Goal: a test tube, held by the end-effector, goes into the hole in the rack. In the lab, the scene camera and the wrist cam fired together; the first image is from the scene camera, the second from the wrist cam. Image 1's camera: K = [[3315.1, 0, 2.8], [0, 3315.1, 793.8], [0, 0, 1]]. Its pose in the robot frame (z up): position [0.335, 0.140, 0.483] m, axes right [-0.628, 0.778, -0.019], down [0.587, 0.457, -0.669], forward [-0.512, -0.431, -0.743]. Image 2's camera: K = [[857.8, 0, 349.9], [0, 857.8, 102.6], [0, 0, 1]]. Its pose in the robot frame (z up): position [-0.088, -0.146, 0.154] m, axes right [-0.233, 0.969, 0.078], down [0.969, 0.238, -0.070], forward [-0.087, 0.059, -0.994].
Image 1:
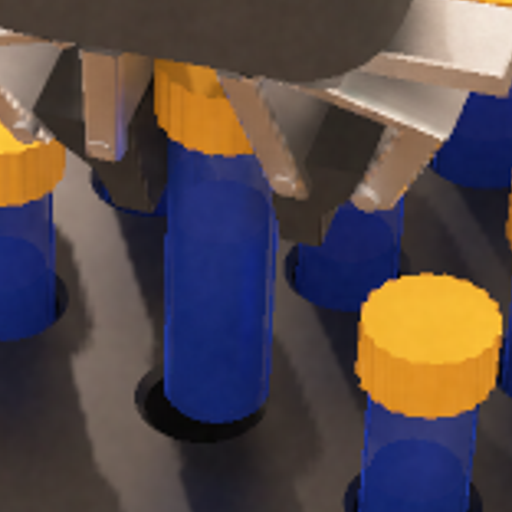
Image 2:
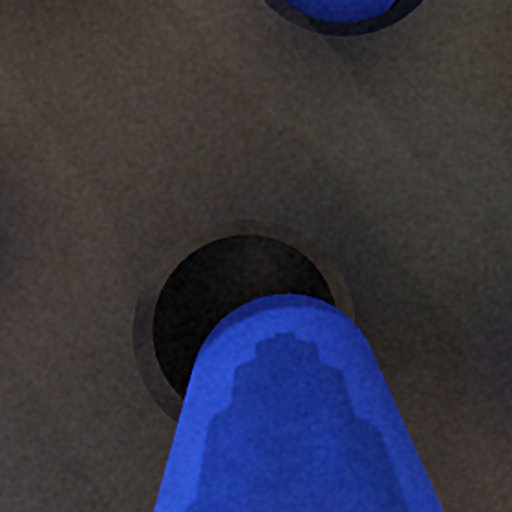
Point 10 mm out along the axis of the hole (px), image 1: (203, 359)
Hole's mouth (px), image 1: (201, 398)
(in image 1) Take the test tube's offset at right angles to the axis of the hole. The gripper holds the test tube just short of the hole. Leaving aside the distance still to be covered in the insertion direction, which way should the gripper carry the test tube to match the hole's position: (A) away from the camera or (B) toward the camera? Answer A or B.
A
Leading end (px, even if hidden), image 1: (216, 388)
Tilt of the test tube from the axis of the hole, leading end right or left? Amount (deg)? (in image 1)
0°
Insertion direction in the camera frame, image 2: [-0.08, 0.07, 0.99]
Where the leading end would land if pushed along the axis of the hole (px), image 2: (284, 368)
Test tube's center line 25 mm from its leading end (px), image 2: (292, 482)
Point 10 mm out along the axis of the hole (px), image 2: (240, 348)
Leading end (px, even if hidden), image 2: (285, 384)
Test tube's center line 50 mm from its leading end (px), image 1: (223, 191)
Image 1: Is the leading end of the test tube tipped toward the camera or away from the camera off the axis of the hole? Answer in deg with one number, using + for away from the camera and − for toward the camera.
4
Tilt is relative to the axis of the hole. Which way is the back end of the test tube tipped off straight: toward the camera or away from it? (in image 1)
The back end is tipped toward the camera.
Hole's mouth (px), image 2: (245, 330)
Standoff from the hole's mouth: 7.7 mm
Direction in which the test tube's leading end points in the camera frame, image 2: [-0.10, 0.01, 0.99]
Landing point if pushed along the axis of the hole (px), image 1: (215, 418)
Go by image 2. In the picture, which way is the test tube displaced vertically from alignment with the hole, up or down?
Down
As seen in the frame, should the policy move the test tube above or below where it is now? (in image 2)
Above
